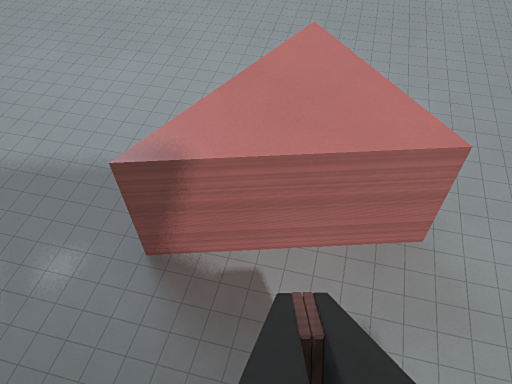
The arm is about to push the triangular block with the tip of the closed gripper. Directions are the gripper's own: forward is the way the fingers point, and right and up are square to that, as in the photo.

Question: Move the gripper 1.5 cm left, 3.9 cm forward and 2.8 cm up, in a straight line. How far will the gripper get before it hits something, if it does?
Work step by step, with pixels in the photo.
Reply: Path of the gripper's tip: (301, 315) to (241, 172)
Height above the table: 2.4 cm to 2.4 cm
After 3.2 cm, a finger hits the triangular block at (252, 194).
Answer: About 3.2 cm

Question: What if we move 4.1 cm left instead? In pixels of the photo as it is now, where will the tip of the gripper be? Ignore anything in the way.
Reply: (130, 317)

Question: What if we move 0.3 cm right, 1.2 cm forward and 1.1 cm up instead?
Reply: (309, 253)

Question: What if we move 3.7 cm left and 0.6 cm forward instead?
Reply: (152, 305)

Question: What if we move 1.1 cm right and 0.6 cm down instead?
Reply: (346, 335)

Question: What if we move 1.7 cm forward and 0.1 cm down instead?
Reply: (295, 288)

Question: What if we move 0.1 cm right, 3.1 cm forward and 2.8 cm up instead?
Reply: (295, 174)
